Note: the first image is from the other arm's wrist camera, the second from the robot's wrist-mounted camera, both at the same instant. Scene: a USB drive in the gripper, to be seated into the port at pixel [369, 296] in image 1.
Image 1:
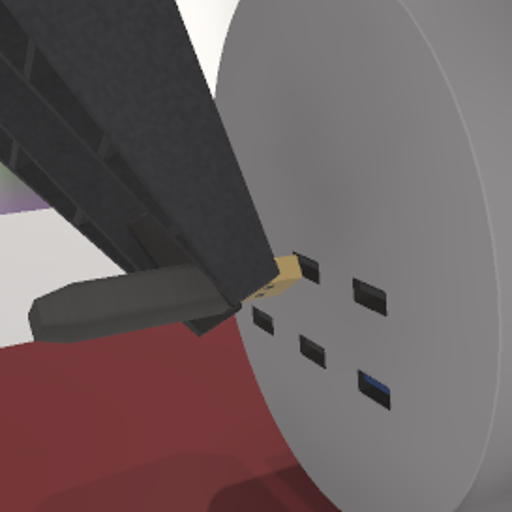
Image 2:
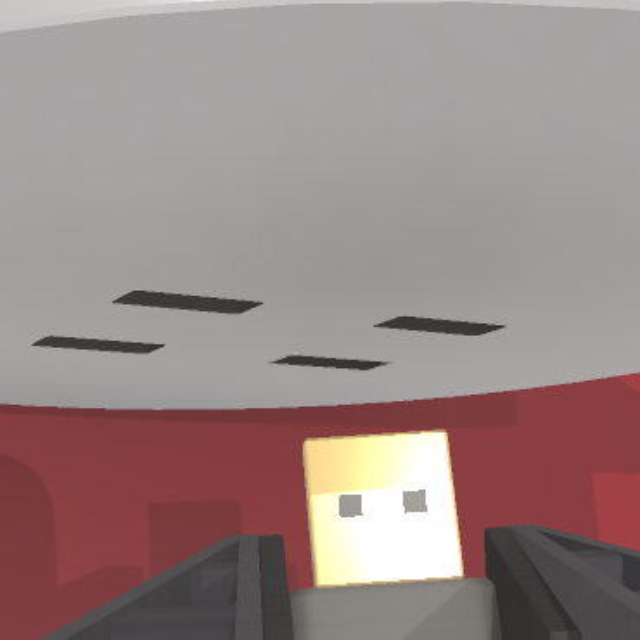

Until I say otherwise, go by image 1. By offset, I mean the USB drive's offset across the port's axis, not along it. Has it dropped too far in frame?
No

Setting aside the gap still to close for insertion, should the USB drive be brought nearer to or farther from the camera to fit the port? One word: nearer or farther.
nearer

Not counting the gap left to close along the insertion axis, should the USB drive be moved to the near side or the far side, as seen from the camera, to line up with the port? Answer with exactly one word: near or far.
near

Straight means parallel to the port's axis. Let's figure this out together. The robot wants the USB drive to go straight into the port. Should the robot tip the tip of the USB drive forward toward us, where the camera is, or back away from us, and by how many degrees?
Forward toward us, 1.8 degrees.

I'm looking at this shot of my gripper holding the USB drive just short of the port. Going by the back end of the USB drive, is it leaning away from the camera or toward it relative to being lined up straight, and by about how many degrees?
Toward the camera, 1.8°

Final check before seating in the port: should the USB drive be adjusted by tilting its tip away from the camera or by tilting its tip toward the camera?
It should be adjusted by tilting its tip 1.8° toward the camera.

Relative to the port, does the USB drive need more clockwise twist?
Yes.

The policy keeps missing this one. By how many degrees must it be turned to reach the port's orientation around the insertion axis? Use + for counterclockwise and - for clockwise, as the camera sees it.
-29.9°
